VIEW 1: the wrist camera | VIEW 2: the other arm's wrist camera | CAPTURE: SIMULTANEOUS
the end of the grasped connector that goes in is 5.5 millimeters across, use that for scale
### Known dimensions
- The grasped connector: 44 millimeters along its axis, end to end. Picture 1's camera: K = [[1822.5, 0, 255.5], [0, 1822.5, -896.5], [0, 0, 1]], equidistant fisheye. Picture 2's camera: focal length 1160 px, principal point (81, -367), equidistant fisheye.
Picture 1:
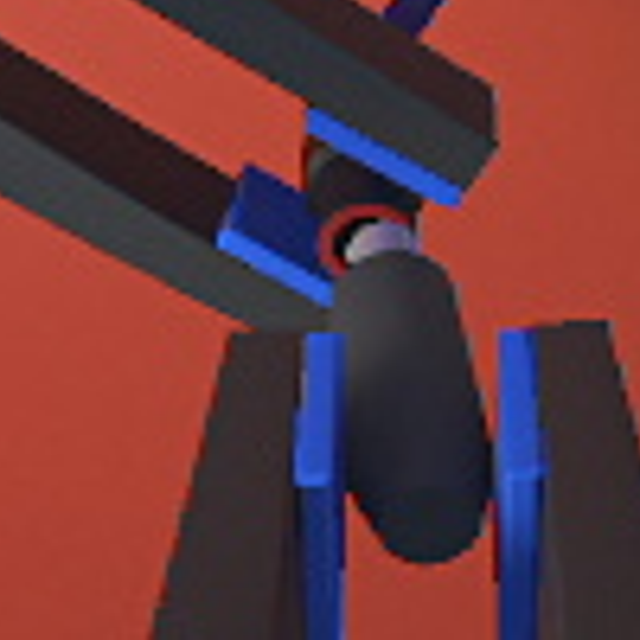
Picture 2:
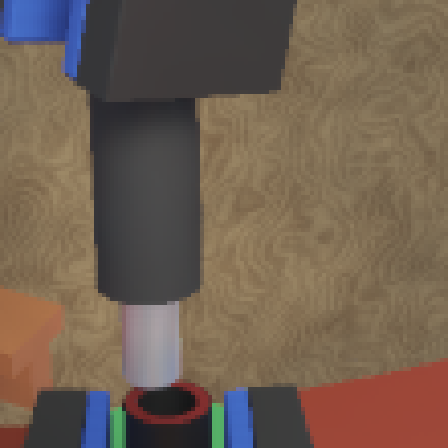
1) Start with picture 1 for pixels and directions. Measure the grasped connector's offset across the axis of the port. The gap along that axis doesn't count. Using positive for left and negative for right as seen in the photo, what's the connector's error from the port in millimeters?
-1.3 mm
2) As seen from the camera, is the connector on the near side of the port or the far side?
near
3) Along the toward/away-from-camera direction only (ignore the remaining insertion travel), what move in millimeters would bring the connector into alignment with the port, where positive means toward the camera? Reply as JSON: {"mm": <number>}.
{"mm": -0.9}
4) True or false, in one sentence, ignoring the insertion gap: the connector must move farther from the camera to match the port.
True, it must move farther from the camera.
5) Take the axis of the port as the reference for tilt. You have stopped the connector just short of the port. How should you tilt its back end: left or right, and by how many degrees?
Left, 2°
